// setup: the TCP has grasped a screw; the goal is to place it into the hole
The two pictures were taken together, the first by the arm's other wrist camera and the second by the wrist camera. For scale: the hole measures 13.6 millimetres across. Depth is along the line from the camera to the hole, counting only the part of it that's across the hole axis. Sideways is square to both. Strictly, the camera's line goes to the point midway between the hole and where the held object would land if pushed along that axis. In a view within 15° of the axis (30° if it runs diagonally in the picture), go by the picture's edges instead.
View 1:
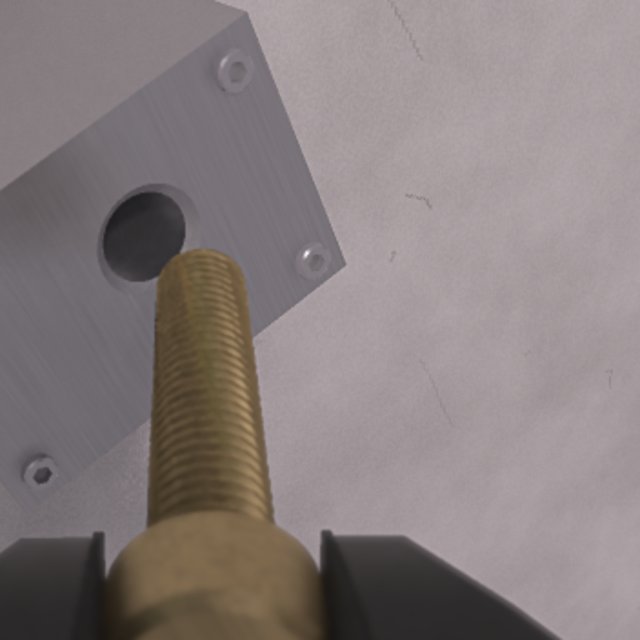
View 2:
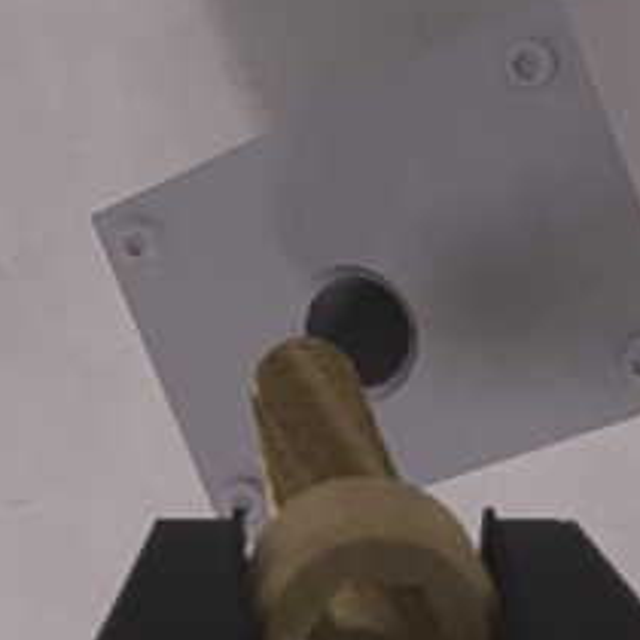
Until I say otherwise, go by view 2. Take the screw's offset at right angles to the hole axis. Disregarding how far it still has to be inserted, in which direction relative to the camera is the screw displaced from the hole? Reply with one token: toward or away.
toward

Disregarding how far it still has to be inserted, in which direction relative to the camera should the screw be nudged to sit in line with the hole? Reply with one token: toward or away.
away

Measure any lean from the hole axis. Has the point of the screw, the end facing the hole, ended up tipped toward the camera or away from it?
Away from it

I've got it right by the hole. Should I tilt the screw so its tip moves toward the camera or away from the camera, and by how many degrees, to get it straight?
Tip toward the camera, 25.8°

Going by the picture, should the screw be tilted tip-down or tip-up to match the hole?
tip-down

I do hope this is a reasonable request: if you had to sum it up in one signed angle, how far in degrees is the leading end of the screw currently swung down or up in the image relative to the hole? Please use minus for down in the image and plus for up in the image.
+14.5°

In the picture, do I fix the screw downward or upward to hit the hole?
Fix it upward in the picture.

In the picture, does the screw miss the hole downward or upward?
It misses downward in the picture.

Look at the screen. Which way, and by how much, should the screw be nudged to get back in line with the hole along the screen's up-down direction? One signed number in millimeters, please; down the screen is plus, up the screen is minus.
-2.7 mm
